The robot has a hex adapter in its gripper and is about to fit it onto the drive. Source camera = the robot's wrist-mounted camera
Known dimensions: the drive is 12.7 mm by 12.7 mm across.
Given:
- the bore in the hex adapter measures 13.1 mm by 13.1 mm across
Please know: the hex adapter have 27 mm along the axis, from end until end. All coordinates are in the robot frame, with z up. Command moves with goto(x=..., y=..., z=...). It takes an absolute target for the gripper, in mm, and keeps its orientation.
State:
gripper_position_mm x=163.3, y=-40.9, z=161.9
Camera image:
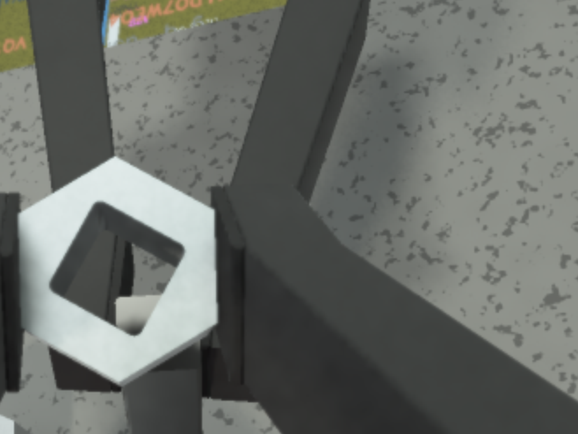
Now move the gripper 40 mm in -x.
goto(x=123.3, y=-40.9, z=161.9)
